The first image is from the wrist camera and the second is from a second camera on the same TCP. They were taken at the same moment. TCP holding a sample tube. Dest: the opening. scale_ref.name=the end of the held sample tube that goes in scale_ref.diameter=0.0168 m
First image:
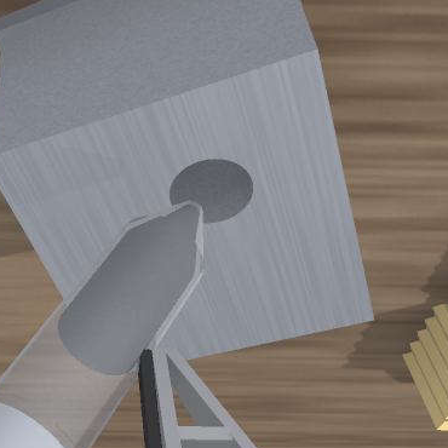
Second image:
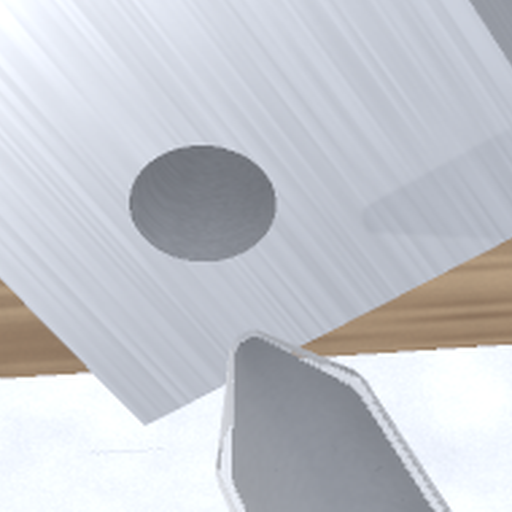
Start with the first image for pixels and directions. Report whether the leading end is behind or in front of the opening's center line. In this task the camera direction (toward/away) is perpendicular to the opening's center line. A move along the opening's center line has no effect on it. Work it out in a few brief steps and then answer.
The first image: leading end at (192, 209), opening at (210, 192)
The second image: leading end at (247, 346), opening at (203, 204)
Let g be the gap along the axis, d the offset away from the first image's camera, and s the offset to the right in the first image
s ≈ -4.1 mm
In the first image it looks 2.7 mm out along the axis: 0.64 g + 0.77 d + 0.01 s = 2.7
In the second image it looks 13.9 mm out along the axis: 0.62 g - 0.62 d + 0.48 s = 13.9
Solving: g = 15.9 mm, d = -9.7 mm
Answer: in front
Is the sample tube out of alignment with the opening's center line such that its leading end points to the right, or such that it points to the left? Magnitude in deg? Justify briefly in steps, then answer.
Leading end at (192, 209)
50 mm back along its center line: (63, 387)
If it were straight, that would be at (218, 430)
The difference has a component of 147.7 px to the left
At about 6.69 px/mm, that's 147.7 / 6.69 = 22.1 mm
Its back end leans asin(22.1 / 50) = 26° that way, so its leading end points to the right
Answer: right, 26°
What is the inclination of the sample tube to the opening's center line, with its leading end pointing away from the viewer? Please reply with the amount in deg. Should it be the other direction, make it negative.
9
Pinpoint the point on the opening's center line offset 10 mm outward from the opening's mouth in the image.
(215, 223)
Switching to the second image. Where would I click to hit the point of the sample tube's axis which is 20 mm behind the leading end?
(316, 470)
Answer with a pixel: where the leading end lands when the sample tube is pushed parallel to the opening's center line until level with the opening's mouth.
(266, 251)
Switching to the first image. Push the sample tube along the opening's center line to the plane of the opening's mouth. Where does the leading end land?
(186, 159)
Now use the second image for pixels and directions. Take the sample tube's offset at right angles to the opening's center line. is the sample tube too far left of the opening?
no
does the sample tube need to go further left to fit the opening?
yes
